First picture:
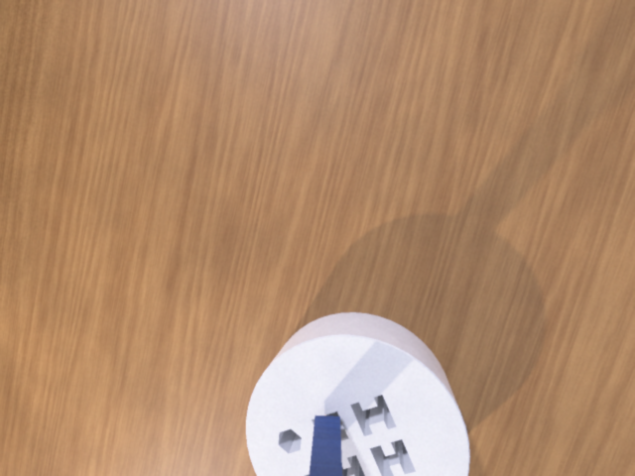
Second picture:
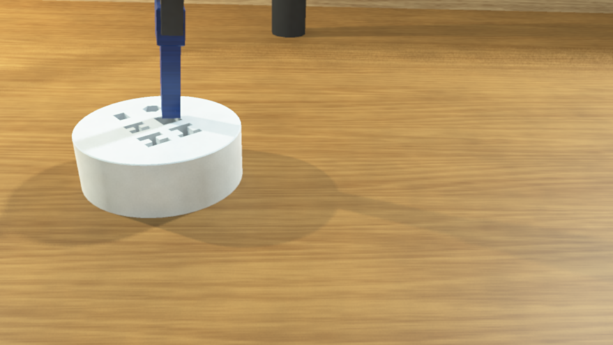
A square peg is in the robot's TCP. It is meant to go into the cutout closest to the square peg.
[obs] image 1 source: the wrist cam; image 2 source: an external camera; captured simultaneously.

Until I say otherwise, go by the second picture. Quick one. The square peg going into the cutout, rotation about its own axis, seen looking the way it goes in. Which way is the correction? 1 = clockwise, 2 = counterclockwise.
2

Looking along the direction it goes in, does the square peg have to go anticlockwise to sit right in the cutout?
Yes

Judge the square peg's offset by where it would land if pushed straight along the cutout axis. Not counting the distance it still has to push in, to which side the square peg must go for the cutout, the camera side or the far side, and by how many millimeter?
To the camera side, 1.3 mm.

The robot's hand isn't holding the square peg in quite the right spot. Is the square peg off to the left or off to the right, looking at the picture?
It's off to the right.

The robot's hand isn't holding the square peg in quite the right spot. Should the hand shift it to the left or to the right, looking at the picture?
It should shift it to the left.

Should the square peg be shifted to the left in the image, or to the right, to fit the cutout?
It should be shifted to the left.

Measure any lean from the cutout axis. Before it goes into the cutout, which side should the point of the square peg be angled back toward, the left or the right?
It should be angled back toward the right.

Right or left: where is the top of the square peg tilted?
right

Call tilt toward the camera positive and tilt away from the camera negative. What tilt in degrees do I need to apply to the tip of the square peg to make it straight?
+8°

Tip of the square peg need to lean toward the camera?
Yes

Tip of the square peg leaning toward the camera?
No
